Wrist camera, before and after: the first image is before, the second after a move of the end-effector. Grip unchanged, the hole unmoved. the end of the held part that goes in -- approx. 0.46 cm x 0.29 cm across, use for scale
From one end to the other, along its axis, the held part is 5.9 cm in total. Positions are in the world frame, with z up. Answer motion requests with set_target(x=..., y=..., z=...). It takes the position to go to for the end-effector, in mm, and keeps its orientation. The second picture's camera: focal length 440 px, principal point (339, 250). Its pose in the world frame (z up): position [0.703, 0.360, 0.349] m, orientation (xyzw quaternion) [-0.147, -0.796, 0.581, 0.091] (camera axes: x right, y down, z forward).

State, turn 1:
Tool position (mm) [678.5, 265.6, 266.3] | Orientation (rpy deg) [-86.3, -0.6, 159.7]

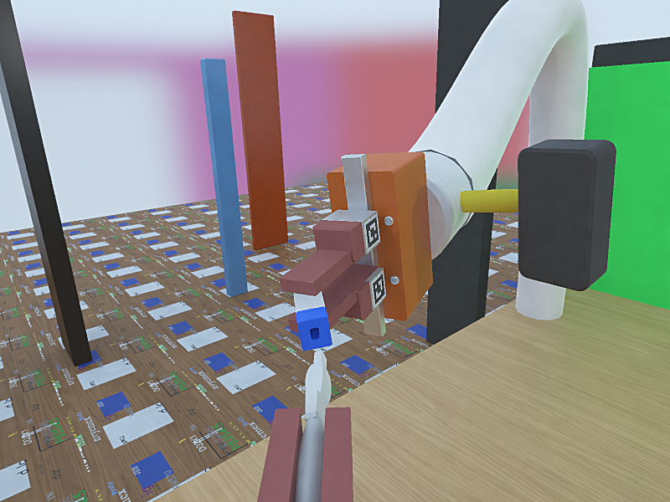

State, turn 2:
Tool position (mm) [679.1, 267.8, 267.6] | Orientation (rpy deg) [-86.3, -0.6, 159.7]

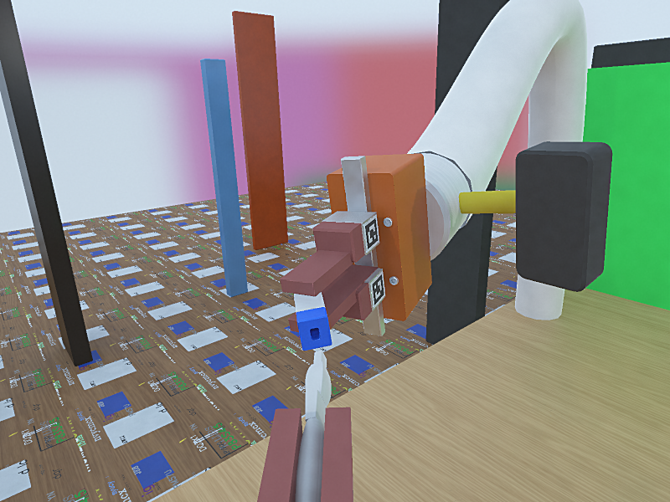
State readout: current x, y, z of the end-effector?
[679.1, 267.8, 267.6]
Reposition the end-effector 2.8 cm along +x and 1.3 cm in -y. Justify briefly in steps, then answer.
Now at [679.1, 267.8, 267.6]
Move by [28.0, -13.0, 0.0]
x: 679.1 + 28.0 = 707.1
y: 267.8 - 13.0 = 254.8
z: 267.6 + 0.0 = 267.6
Answer: set_target(x=707.1, y=254.8, z=267.6)
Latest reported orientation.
[-86.3, -0.6, 159.7]
